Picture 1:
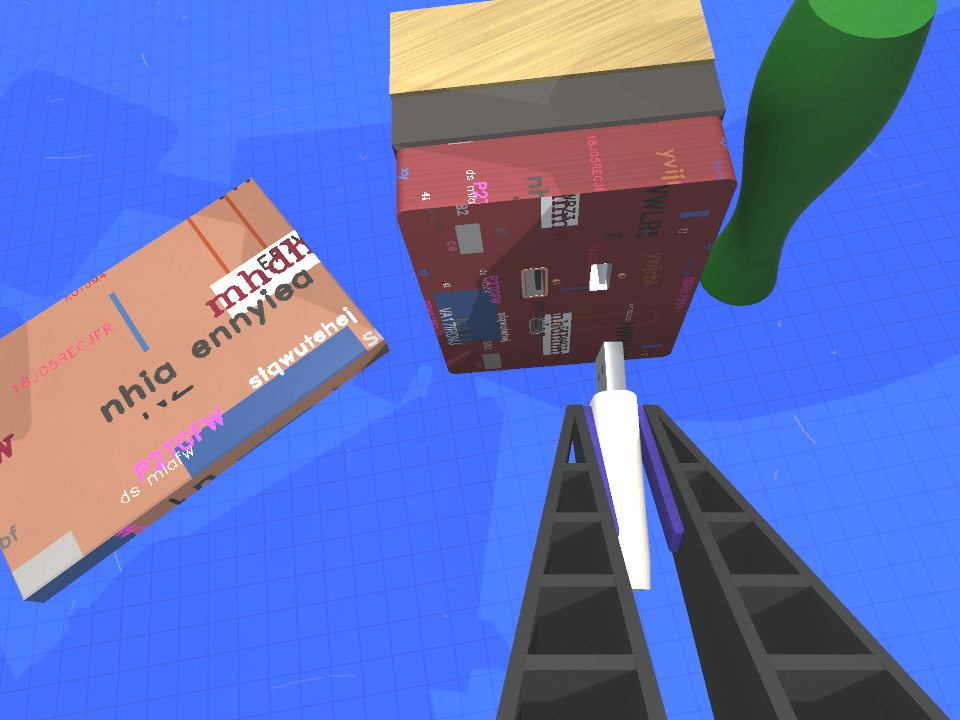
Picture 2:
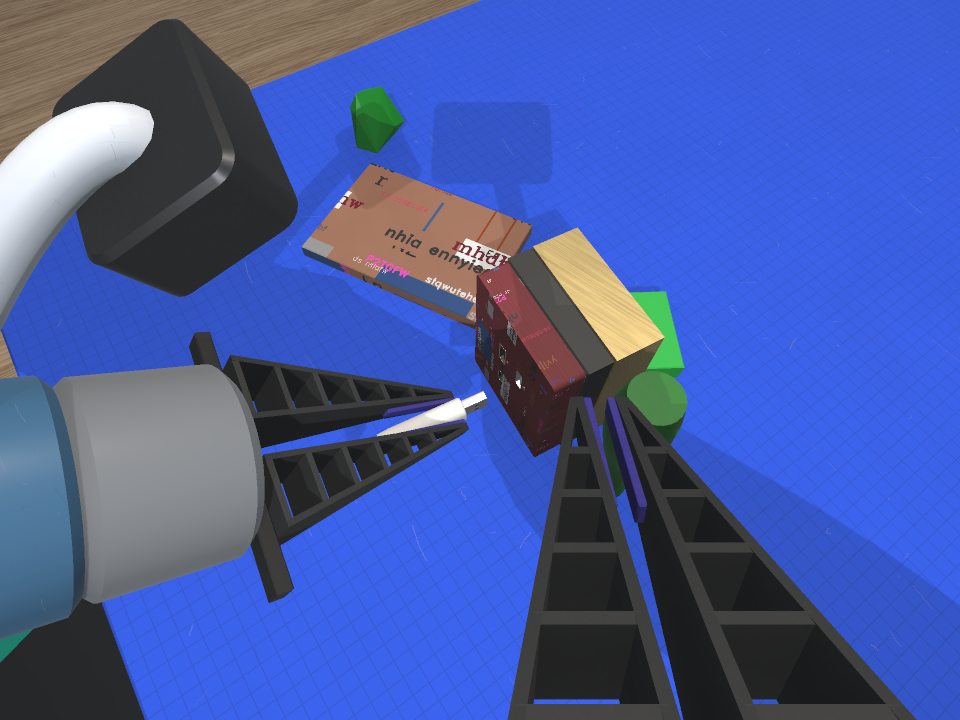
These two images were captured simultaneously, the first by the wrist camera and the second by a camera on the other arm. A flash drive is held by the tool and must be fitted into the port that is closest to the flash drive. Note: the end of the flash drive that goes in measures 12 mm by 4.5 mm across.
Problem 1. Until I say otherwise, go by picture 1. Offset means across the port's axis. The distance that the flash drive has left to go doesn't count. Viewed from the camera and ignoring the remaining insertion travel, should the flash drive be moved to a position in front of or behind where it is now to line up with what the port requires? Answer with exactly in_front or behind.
in_front
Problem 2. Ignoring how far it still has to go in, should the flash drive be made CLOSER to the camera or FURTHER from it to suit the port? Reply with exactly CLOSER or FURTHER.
CLOSER
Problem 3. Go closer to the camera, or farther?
Closer.
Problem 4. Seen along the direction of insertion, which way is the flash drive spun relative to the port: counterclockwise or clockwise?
It's spun clockwise.
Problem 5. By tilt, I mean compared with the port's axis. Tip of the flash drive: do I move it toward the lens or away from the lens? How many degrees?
Away from the lens, 3°
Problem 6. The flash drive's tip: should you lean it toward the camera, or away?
away
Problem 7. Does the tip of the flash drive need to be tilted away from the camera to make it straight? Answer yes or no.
yes
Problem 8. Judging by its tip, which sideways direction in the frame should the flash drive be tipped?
Left
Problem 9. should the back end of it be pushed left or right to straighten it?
right
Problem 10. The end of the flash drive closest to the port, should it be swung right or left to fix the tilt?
It should be swung left.
